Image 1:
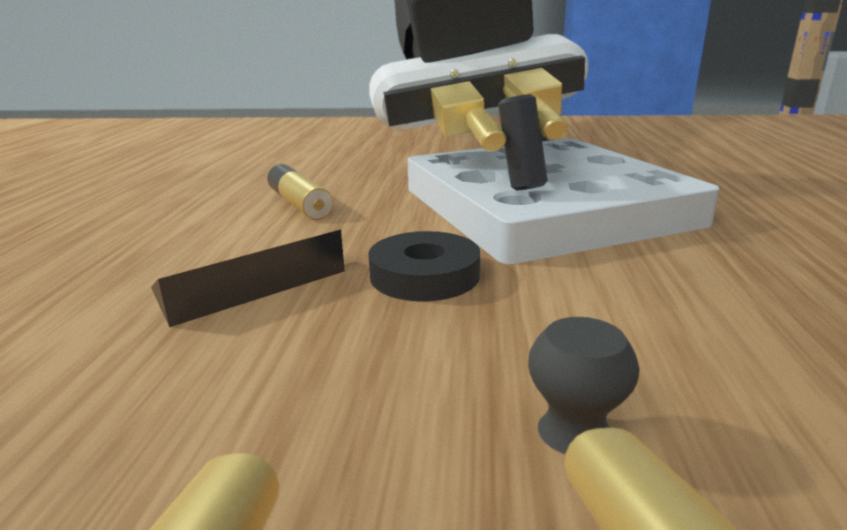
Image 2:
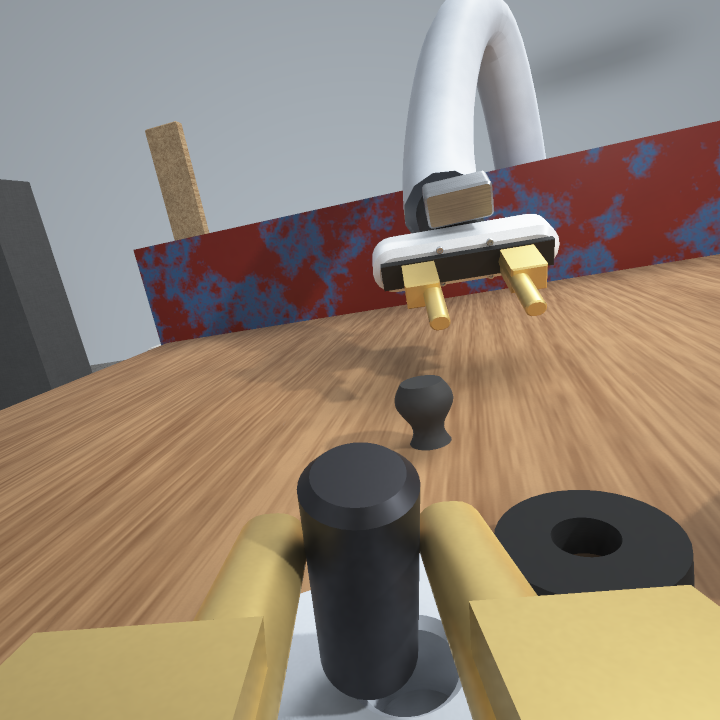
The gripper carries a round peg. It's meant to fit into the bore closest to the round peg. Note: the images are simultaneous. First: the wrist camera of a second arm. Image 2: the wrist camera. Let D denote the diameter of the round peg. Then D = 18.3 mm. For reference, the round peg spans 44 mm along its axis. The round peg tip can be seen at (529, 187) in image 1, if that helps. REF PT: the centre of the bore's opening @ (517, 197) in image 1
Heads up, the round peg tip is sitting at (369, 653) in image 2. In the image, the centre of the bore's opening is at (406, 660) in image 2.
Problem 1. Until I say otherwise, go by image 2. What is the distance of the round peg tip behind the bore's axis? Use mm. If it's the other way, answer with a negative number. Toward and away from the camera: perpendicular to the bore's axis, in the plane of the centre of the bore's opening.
-0.6
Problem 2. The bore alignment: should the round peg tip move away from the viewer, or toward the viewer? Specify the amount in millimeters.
0.6 mm away
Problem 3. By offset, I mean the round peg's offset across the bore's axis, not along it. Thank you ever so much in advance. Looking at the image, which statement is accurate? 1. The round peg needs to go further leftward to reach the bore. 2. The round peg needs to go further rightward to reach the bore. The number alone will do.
2
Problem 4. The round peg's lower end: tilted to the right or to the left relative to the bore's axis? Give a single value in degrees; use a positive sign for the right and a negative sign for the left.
-6
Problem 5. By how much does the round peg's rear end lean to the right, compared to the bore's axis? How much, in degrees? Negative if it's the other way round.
+6
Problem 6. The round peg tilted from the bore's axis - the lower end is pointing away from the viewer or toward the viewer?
Away
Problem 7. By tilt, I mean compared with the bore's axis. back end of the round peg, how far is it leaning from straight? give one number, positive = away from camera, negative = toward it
-15°
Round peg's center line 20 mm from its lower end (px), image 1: (523, 147)
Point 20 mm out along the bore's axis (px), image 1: (519, 157)
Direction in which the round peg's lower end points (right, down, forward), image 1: [0.19, 0.96, 0.19]
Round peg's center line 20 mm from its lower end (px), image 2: (364, 582)
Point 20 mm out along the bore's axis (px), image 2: (388, 571)
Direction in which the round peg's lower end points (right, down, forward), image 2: [0.05, 0.88, 0.46]
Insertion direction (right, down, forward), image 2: [0.19, 0.95, 0.23]
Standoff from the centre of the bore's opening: 4.2 mm
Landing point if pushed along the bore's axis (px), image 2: (373, 671)
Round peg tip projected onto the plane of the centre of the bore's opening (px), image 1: (529, 195)
